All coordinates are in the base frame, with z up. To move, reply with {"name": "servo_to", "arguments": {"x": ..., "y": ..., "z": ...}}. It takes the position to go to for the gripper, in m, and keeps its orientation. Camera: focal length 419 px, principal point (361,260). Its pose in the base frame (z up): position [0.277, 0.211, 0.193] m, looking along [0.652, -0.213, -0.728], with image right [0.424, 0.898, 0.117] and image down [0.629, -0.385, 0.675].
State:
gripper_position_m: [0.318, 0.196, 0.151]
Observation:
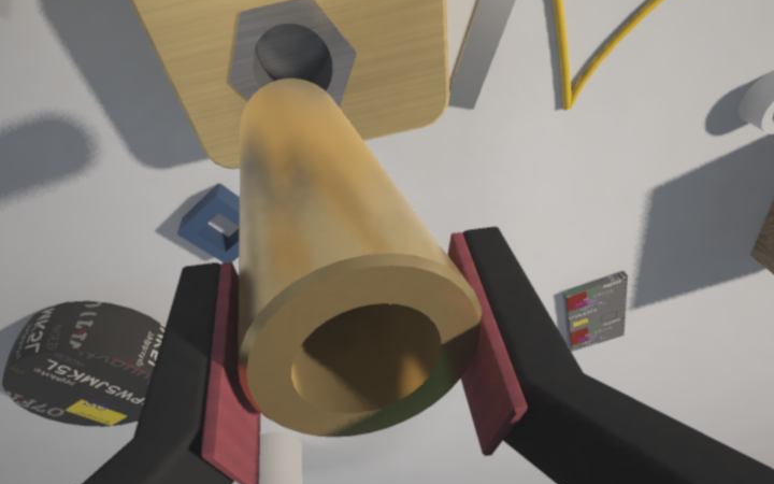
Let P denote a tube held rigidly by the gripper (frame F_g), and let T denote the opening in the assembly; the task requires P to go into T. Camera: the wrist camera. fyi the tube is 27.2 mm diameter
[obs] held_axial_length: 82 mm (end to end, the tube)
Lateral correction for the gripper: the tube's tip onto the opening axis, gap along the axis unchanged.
{"name": "servo_to", "arguments": {"x": 0.318, "y": 0.196, "z": 0.151}}
